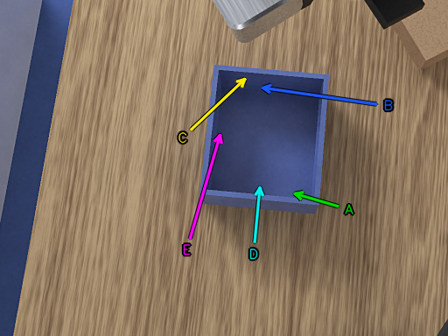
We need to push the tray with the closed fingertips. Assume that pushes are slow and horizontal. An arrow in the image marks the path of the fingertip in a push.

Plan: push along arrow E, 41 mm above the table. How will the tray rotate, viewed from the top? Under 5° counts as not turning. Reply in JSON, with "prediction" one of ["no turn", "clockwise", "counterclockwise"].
{"prediction": "clockwise"}

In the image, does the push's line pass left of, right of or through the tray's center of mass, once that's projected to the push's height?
Left of it

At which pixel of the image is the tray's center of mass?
[265, 142]

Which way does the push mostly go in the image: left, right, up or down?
up

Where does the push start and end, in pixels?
From [190, 238] to [220, 135]
